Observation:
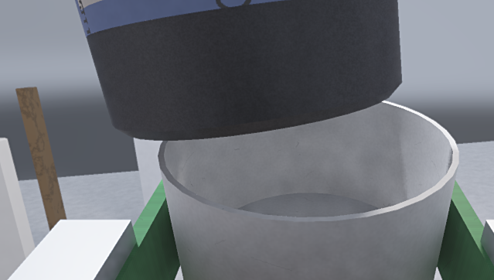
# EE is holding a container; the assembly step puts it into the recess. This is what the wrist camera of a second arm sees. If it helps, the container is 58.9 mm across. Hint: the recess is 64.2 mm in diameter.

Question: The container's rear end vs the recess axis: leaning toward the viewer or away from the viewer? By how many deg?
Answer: 11° away
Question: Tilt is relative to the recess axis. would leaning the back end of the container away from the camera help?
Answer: no
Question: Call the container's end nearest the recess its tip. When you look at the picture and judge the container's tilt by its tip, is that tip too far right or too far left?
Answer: The tip is too far right.
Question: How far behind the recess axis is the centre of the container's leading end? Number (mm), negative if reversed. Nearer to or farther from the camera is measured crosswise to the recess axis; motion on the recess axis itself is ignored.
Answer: -2.5
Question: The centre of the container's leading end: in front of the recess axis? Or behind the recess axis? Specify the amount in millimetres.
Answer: 2.5 mm in front
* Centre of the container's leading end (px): [262, 106]
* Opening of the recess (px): [308, 137]
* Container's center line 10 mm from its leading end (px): [253, 58]
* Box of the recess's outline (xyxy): [164, 93, 451, 216]
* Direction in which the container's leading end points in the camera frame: [0.13, 0.93, 0.33]
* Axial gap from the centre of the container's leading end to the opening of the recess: 8.5 mm
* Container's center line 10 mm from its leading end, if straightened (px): [259, 59]
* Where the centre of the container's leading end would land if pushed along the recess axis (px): [264, 142]
